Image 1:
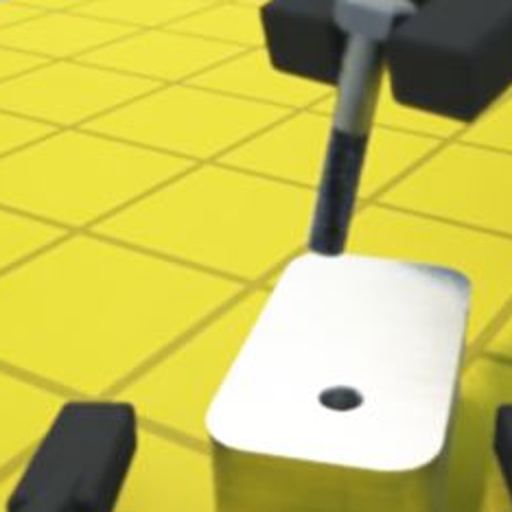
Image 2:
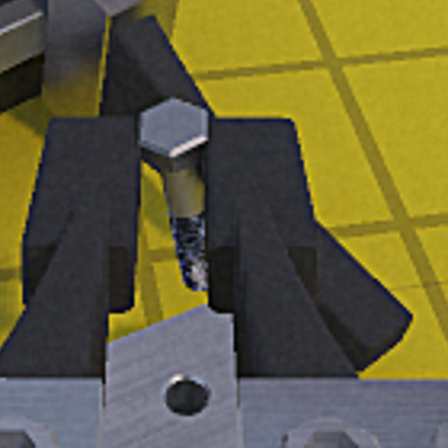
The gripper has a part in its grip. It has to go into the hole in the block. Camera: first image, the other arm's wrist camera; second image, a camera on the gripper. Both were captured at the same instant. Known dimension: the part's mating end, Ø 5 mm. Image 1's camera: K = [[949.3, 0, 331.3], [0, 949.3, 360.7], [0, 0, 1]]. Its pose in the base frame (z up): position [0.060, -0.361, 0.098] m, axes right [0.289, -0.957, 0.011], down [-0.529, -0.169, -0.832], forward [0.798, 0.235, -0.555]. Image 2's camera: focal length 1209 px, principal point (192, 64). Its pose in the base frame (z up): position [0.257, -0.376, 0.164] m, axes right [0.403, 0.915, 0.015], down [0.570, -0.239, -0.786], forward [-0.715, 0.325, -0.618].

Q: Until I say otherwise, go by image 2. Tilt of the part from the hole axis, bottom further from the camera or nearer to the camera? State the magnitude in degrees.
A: 8° further

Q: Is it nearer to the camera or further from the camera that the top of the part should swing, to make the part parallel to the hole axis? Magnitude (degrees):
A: 8° further

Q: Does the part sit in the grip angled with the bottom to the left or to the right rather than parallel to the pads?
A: right

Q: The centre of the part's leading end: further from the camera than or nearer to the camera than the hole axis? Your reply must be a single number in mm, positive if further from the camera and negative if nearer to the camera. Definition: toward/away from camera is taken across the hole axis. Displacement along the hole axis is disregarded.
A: 2

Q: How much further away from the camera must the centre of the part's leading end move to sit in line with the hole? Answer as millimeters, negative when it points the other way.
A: -2

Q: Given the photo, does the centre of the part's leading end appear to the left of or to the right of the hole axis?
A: right
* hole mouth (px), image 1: (341, 397)
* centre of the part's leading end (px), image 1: (324, 249)
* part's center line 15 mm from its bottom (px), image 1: (349, 133)
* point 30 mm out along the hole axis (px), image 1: (345, 194)
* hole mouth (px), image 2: (186, 394)
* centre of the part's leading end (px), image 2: (200, 276)
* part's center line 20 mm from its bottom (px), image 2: (182, 181)
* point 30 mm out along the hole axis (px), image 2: (188, 247)
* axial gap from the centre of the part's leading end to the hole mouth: 23 mm
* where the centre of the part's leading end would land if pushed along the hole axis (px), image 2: (197, 384)
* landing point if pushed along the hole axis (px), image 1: (323, 398)
